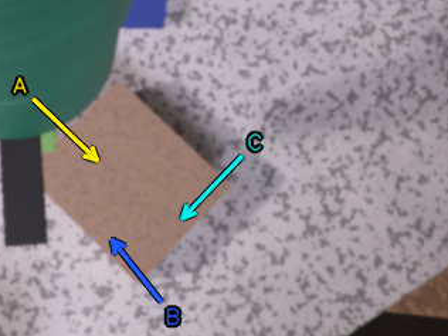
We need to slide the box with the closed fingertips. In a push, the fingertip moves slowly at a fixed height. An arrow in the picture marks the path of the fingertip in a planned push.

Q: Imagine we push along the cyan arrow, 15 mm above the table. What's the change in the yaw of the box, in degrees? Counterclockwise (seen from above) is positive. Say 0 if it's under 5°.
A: -30
